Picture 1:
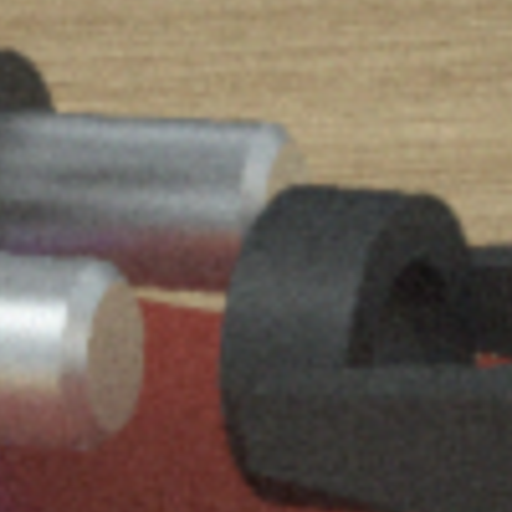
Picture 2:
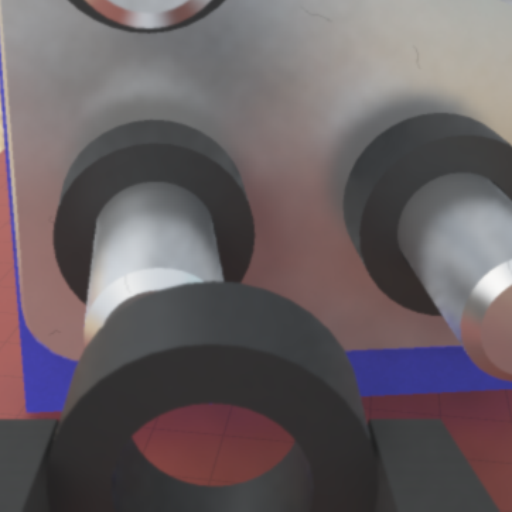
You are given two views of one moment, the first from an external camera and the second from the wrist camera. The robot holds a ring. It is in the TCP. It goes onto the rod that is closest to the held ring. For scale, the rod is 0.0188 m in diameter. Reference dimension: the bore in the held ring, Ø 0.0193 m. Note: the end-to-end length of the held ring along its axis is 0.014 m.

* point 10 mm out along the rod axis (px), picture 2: (160, 386)
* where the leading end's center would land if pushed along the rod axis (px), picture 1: (137, 335)

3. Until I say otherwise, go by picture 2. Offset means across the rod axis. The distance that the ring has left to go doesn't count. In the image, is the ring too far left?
No

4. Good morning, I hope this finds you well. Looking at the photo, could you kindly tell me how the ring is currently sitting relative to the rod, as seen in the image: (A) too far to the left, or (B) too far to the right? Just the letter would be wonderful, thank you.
B
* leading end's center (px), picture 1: (289, 345)
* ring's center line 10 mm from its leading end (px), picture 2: (212, 468)

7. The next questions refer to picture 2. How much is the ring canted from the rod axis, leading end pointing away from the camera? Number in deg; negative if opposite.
0.5
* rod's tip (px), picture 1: (115, 356)

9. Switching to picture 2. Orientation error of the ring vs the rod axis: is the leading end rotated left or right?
right

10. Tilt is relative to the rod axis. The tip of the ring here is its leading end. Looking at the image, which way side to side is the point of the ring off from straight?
Right
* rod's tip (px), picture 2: (158, 343)
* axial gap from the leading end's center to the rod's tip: 16.2 mm
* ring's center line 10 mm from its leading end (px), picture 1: (381, 353)
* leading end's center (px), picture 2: (214, 411)
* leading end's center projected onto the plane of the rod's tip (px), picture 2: (205, 339)

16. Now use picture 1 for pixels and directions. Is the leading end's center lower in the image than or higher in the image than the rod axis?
higher
